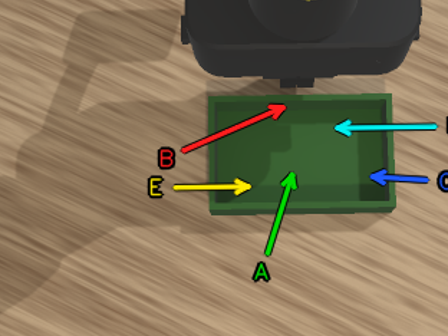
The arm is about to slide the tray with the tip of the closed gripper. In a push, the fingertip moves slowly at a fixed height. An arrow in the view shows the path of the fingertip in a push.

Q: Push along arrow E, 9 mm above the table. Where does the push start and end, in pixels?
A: From (175, 187) to (248, 186)

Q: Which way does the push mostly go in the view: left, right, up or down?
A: right

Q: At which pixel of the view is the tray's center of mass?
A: (300, 156)

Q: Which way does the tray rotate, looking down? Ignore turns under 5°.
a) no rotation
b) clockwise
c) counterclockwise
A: c
